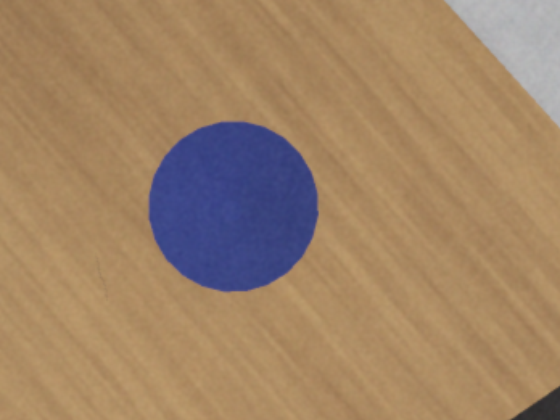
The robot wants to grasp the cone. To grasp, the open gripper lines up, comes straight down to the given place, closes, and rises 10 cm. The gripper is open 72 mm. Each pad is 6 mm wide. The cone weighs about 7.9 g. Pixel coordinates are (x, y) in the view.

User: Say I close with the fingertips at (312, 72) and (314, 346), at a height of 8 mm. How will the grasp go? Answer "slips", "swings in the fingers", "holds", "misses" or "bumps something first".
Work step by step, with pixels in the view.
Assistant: Way in: clear.
Between the pads: nothing. They close 4 mm short of it.
Answer: misses
